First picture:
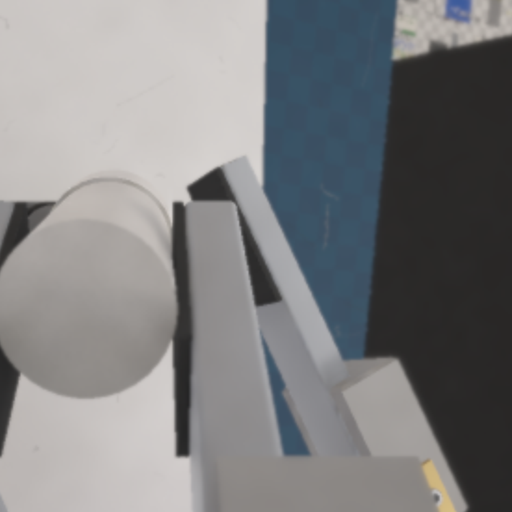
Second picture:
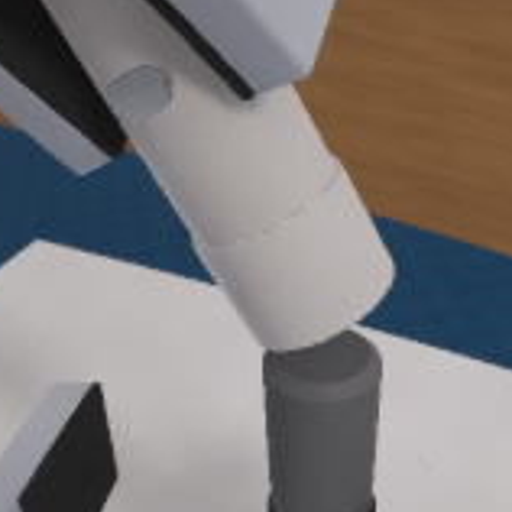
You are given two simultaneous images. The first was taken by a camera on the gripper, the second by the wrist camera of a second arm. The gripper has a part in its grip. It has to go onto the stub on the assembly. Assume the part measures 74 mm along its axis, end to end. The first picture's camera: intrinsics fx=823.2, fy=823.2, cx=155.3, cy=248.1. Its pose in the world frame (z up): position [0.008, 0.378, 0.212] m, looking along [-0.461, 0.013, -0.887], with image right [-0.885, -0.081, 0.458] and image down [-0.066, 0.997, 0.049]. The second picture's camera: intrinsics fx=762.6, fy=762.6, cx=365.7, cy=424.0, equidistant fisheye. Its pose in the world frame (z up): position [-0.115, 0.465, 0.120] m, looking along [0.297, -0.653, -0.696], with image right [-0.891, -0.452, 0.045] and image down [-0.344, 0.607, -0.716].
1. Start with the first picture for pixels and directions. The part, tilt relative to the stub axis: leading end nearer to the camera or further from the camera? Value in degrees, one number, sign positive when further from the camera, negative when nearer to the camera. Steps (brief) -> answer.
Leading end at (113, 228)
50 mm back along its center line: (97, 273)
If it were straight, that would be at (240, 236)
The difference has a component of 121.4 px nearer to the camera
At about 5.5 px/mm, that's 121.4 / 5.5 = 22.1 mm
Its rear end leans asin(22.1 / 50) = 26° that way, so its leading end points further from the camera
So: 26

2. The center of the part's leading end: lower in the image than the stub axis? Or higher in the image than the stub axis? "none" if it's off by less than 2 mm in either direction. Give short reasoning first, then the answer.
Leading end at (113, 228), stub at (110, 248)
Gap along the axis ≈ 6.6 mm
Pushed straight on, it lands at (101, 227)
Its miss has a component of 20.1 px toward the top of the picture
Scale that way ≈ 4.45 px/mm
Offset = 20.1 / 4.45 = 4.5 mm
So: higher

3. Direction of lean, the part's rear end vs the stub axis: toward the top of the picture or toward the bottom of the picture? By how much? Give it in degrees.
9° down

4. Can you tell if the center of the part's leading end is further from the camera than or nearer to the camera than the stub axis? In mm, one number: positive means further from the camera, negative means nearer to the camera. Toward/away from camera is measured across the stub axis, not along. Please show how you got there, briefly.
The first picture: leading end at (113, 228), stub at (110, 248)
The second picture: leading end at (322, 300), stub at (322, 352)
Let g be the gap along the axis, d the offset away from the first picture's camera, and s the offset downward in the first picture
s ≈ -4.5 mm
In the first picture it looks 0.2 mm out along the axis: 0.41 g + 0.91 d + 0.03 s = 0.2
In the second picture it looks 8.4 mm out along the axis: 0.78 g - 0.31 d - 0.54 s = 8.4
Solving: g = 6.6 mm, d = -2.6 mm
So: -2.6
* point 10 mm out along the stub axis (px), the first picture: (129, 250)
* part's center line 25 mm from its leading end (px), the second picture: (246, 170)
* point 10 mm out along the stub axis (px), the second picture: (322, 301)
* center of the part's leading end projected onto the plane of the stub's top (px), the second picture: (322, 332)
